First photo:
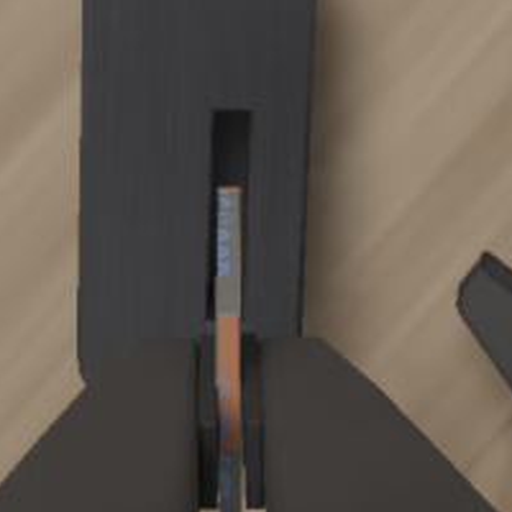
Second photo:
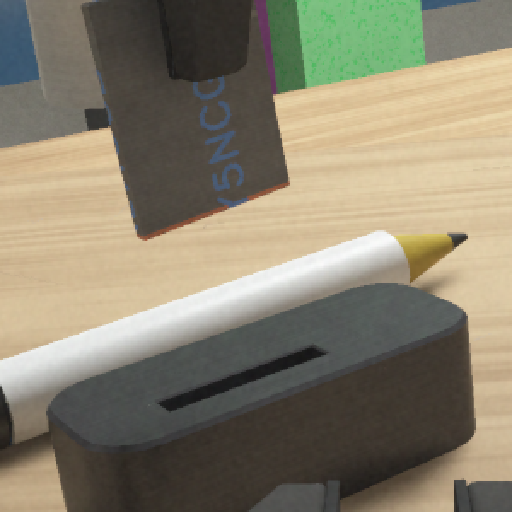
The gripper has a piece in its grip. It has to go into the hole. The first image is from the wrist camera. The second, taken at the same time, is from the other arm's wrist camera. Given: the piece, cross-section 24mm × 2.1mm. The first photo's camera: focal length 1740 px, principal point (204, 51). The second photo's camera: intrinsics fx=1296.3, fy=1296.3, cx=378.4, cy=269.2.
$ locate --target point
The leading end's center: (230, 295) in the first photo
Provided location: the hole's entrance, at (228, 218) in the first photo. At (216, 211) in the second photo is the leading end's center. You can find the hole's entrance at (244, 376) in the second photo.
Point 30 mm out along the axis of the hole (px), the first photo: (231, 304)
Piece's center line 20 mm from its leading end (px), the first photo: (229, 380)
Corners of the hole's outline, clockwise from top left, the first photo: (213, 111), (251, 112), (243, 323), (206, 322)
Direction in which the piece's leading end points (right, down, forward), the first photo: [0.02, -0.26, 0.96]
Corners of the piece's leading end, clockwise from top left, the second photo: (137, 238), (282, 183), (290, 185), (144, 241)
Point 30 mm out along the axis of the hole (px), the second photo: (215, 180)
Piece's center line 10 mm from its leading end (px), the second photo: (201, 143)
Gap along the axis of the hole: 25.6 mm
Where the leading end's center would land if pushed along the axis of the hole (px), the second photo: (240, 377)
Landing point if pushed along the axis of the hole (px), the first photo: (228, 223)

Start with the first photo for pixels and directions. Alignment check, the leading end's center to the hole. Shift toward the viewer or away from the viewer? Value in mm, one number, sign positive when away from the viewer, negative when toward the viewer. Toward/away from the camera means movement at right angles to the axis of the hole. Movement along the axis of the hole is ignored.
-0.5

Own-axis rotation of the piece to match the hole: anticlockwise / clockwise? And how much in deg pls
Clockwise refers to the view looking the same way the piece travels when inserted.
Clockwise, 2 deg

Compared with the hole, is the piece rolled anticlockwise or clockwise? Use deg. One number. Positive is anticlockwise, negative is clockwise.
2

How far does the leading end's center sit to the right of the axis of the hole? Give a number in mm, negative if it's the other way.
-0.1

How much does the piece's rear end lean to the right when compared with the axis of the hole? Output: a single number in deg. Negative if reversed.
-1

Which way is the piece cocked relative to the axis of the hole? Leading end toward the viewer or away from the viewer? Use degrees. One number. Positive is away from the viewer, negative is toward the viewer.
-4

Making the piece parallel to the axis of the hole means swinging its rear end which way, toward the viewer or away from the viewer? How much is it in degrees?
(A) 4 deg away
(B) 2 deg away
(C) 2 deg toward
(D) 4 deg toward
D
